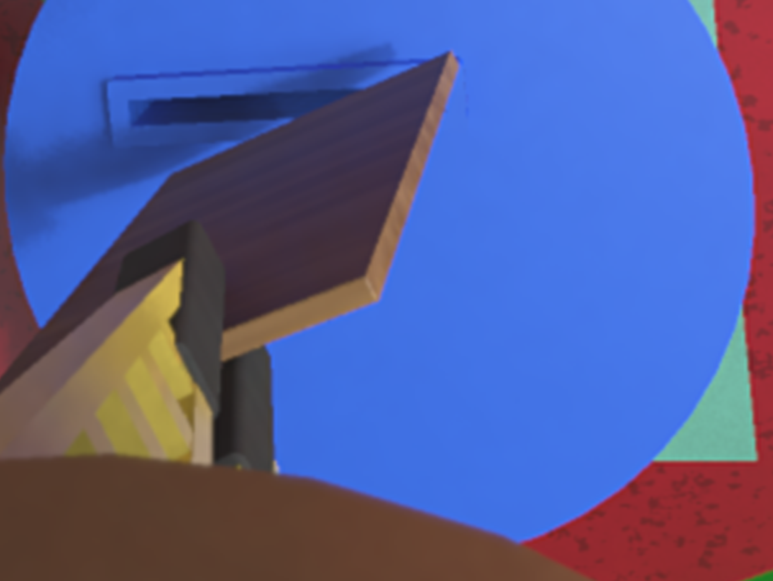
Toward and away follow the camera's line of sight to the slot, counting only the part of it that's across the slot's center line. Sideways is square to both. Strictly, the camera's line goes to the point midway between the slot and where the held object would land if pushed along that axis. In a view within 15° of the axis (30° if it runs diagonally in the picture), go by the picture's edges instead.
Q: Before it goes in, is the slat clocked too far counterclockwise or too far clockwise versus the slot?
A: counterclockwise
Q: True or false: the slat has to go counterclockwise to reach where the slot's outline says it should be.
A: False.
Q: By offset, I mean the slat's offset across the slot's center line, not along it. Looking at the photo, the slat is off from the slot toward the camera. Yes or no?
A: Yes
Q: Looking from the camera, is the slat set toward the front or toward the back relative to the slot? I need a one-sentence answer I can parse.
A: It is set toward the front.
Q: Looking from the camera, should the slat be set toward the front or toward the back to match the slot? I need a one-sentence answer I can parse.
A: It should be set toward the back.
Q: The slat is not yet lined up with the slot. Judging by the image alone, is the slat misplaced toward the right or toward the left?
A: Toward the right
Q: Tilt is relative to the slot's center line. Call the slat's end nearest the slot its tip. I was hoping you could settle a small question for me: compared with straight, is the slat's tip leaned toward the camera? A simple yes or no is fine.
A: Yes
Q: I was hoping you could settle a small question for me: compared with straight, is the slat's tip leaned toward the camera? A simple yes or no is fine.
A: Yes
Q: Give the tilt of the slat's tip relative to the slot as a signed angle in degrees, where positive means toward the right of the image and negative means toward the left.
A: +4°
